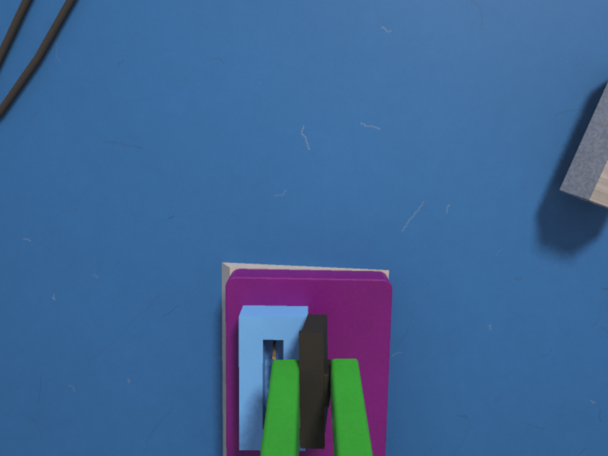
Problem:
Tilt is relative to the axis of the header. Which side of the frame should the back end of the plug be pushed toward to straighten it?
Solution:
Right
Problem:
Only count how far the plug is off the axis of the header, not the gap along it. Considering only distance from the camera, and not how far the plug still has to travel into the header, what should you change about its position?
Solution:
Move it farther from the camera
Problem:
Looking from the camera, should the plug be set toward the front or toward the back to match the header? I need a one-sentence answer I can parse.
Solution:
It should be set toward the back.
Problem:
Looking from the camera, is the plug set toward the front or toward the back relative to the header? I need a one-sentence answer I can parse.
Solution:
It is set toward the front.
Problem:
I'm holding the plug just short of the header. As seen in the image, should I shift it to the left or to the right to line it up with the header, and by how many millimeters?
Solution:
To the left, 12 mm
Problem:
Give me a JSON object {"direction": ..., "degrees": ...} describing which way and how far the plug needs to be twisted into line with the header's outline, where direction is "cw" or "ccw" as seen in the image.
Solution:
{"direction": "cw", "degrees": 2}
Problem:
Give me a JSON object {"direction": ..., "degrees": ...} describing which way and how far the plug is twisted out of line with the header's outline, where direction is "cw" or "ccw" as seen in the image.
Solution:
{"direction": "ccw", "degrees": 2}
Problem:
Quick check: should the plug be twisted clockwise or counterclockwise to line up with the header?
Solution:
clockwise
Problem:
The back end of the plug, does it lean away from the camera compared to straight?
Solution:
No
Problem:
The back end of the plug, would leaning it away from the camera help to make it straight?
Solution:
Yes
